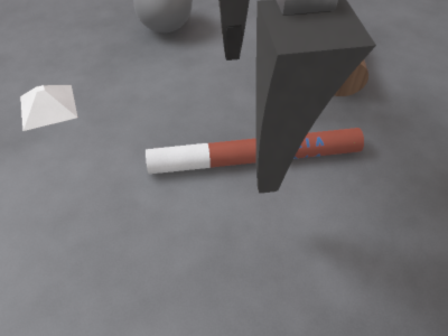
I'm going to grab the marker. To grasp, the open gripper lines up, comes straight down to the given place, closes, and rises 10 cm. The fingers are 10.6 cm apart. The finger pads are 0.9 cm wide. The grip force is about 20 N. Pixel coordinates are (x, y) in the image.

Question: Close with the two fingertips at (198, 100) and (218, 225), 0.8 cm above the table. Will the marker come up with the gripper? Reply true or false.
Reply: true
